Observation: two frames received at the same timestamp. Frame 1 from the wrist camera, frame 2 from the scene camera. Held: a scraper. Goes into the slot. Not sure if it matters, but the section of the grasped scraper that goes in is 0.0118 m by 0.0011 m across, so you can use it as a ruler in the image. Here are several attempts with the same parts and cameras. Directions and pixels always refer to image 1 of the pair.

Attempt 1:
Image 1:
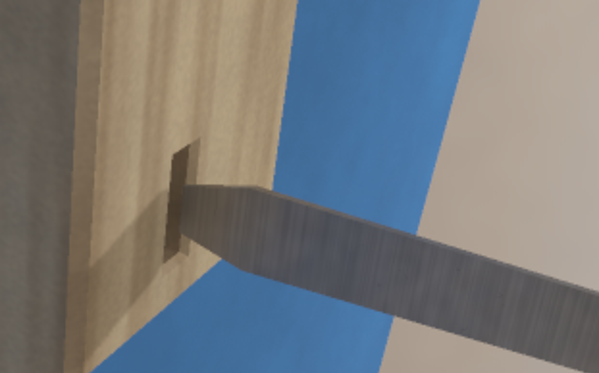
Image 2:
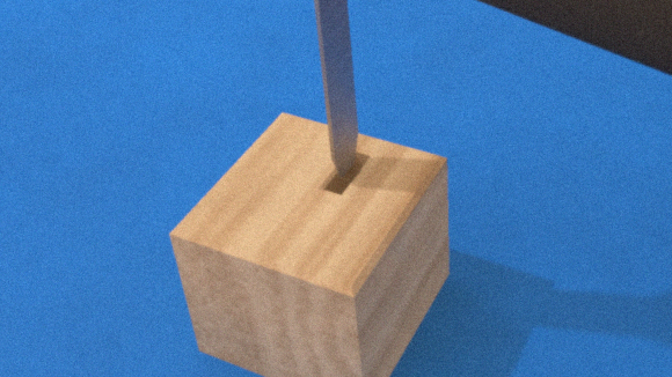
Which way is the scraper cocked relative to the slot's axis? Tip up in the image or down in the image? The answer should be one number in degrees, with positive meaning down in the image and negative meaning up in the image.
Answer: 0
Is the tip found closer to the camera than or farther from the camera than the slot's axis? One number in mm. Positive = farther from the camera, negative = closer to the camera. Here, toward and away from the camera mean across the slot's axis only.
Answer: 0.0
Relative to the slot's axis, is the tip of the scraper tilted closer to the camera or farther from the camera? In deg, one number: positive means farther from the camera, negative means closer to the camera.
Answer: 0
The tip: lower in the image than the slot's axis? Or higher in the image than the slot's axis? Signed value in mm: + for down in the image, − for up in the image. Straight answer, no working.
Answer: 0.0
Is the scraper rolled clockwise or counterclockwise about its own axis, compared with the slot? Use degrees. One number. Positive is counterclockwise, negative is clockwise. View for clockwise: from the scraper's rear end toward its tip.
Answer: 0

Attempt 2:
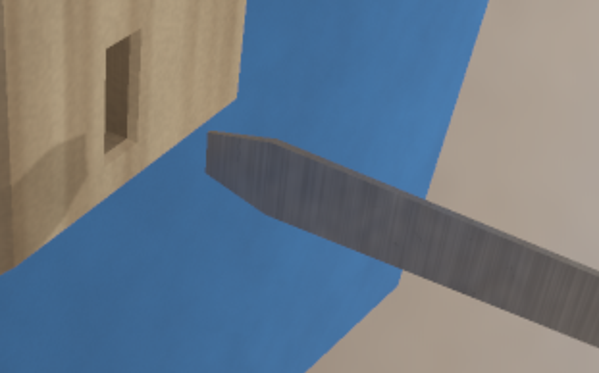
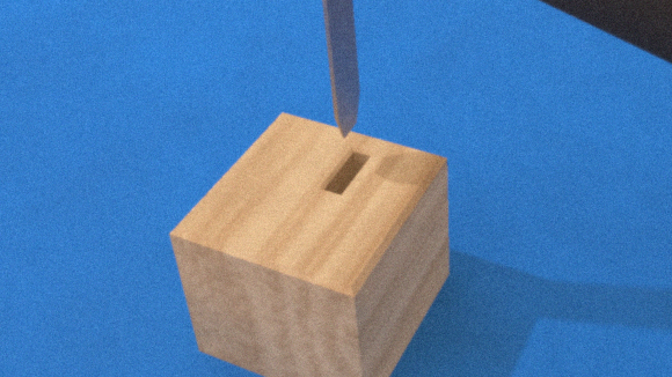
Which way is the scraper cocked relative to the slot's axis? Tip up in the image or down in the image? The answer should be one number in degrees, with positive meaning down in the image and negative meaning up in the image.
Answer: 0
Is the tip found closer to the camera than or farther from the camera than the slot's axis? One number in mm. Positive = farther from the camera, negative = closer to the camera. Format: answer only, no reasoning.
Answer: 1.7
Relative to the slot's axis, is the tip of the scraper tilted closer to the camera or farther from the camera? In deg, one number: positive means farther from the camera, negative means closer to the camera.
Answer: 0
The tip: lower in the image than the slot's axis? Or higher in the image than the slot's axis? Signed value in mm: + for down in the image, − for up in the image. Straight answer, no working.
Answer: 2.1
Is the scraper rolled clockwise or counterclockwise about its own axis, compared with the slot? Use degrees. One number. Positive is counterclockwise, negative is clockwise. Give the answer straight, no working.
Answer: 3

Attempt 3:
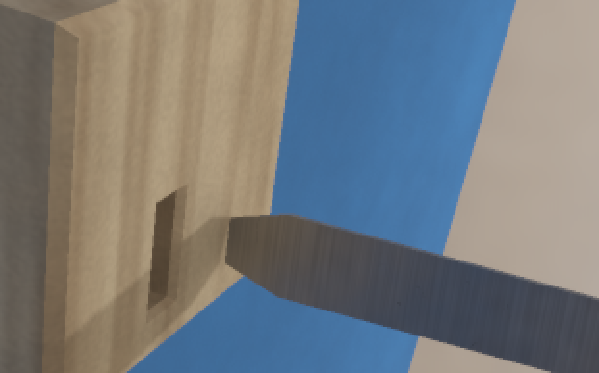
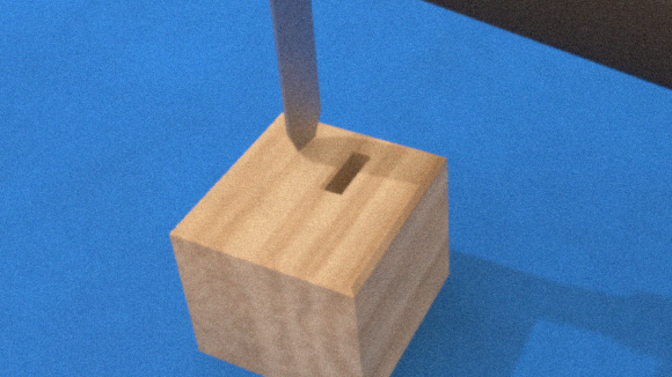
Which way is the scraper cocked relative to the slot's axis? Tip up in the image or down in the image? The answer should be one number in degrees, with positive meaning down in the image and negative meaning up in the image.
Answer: 2
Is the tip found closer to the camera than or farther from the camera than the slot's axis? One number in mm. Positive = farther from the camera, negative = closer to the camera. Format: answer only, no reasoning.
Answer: 14.3
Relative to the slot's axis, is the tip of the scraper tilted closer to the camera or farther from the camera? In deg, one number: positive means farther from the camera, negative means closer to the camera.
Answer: 8
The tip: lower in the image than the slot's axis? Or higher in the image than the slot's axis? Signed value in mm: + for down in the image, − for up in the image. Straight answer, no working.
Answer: -4.1
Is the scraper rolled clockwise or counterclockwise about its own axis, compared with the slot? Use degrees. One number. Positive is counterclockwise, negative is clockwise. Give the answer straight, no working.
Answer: -11
